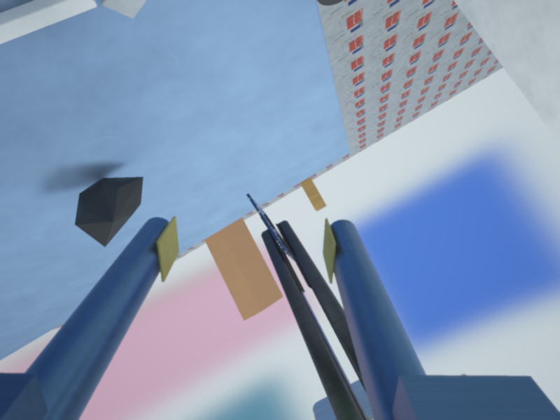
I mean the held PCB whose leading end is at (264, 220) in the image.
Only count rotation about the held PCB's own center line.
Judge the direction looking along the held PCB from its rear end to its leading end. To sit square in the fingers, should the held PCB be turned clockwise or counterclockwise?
counterclockwise
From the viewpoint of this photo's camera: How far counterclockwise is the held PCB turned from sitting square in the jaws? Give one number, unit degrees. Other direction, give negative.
5.7
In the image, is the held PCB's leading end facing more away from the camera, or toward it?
toward
